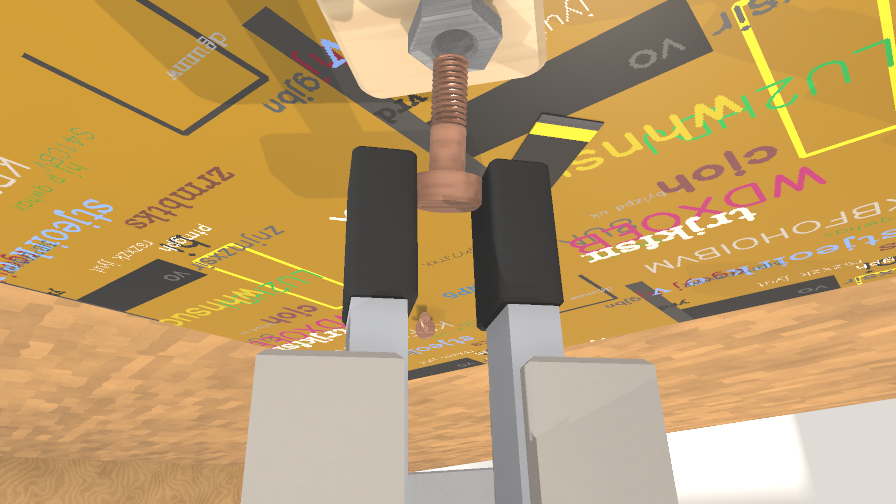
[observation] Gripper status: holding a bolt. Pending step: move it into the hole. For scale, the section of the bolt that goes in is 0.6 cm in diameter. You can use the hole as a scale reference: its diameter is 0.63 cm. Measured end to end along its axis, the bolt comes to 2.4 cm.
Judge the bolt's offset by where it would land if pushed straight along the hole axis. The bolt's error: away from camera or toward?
Away from the camera.
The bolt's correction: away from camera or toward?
Toward the camera.
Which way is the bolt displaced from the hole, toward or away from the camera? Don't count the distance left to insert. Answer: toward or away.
away
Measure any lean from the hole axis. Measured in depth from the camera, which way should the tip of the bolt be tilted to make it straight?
Away from the camera
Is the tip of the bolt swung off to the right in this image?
Yes.
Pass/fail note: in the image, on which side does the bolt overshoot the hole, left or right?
Left
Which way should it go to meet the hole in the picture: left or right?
Right
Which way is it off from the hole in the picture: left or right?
Left
